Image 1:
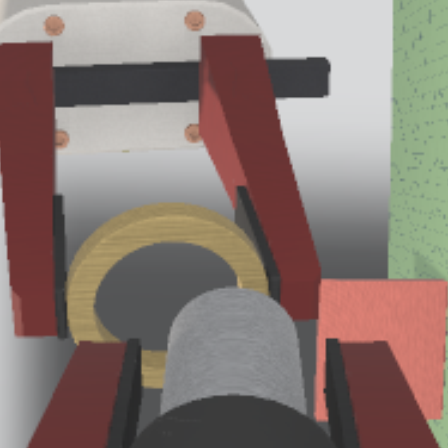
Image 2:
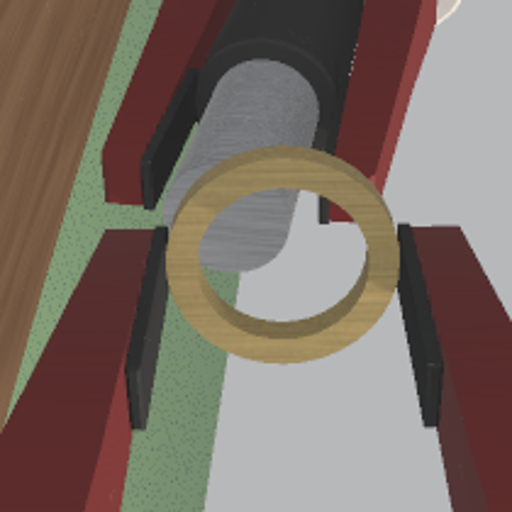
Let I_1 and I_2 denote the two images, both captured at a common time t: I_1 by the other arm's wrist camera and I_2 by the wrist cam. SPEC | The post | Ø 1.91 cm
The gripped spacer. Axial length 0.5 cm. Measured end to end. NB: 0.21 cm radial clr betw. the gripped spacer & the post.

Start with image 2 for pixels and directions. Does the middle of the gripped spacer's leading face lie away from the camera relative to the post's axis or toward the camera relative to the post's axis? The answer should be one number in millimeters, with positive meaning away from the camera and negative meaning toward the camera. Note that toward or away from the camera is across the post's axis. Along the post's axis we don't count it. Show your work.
Image 2: leading end at (282, 250), post at (225, 220)
Image 1: leading end at (169, 307), post at (233, 345)
Let g be the gap along the axis, d the offset away from image 2's camera, and s the offset to the right in image 2
s ≈ 9.1 mm
In image 2 it looks 1.3 mm out along the axis: 0.57 g + 0.82 d - 0.04 s = 1.3
In image 1 it looks 5.9 mm out along the axis: 0.46 g - 0.85 d - 0.24 s = 5.9
Solving: g = 9.3 mm, d = -4.5 mm
Answer: -4.5
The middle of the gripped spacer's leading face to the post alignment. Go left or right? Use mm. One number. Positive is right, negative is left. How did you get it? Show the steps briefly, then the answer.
Leading end at (282, 250), post at (225, 220)
Gap along the axis ≈ 9.2 mm
Pushed straight on, it lands at (291, 214)
Its miss has a component of 61.8 px right
Scale that way ≈ 6.82 px/mm
Offset = 61.8 / 6.82 = 9.1 mm
Answer: -9.1
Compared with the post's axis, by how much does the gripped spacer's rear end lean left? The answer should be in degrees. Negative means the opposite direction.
-7
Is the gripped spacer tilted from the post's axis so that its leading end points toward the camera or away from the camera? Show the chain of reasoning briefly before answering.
If it were straight, the gripped spacer would be seen about 36° from end-on
It's seen about 28° from end-on
Its rear end leans 36 - 28 = 8° toward the camera, so its leading end points away from the camera
Answer: Away
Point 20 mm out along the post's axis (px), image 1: (233, 289)
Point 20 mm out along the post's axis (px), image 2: (196, 300)
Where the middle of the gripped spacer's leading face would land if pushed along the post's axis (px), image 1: (165, 334)
